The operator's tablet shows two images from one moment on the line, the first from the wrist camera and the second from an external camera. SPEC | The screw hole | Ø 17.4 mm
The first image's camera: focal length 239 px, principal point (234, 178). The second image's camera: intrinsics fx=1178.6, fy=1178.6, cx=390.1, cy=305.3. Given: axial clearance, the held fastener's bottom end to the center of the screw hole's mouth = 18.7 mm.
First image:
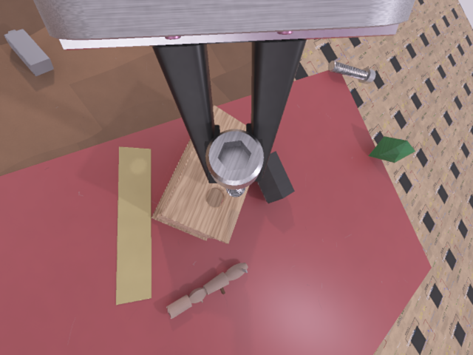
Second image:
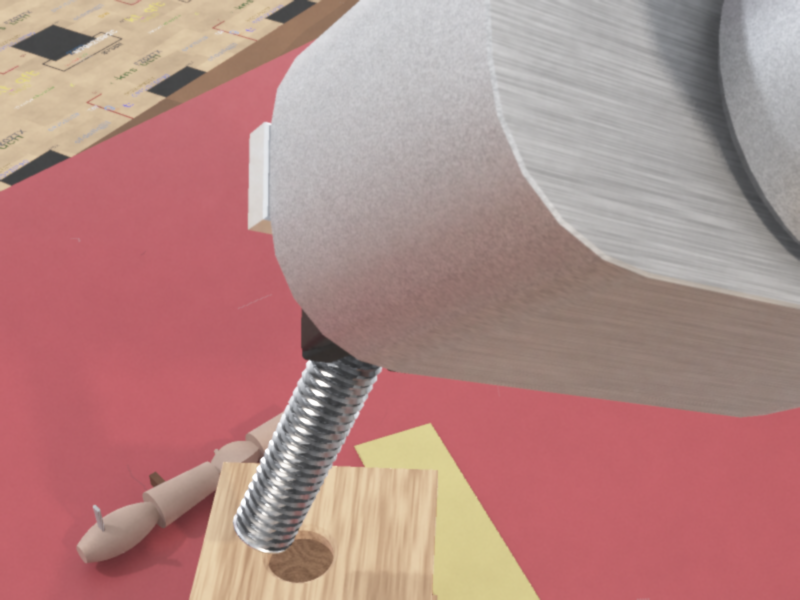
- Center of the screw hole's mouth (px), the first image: (215, 197)
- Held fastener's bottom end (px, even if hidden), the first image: (235, 187)
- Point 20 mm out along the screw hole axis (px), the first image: (225, 194)
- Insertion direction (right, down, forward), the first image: [-0.44, 0.18, 0.88]
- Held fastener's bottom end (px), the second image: (262, 532)
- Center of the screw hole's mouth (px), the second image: (300, 552)
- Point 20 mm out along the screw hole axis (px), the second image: (294, 500)
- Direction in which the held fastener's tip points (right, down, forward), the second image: [-0.40, 0.80, 0.44]
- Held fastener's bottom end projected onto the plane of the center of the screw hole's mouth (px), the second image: (268, 580)
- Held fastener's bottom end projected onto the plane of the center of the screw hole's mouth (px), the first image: (226, 190)
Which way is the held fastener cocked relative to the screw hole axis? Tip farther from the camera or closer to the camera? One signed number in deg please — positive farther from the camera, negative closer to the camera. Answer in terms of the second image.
-6
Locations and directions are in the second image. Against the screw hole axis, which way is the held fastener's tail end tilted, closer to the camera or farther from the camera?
Farther
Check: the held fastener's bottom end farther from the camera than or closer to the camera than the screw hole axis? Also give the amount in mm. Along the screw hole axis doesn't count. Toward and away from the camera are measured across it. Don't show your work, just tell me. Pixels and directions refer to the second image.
Closer, 7.6 mm
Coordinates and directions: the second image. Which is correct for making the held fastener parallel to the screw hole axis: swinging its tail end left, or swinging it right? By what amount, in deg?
Left, 26°
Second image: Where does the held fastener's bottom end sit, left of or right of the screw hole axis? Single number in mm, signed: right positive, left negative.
-8.8
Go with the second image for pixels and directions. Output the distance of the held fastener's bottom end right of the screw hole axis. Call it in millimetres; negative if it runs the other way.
-8.8
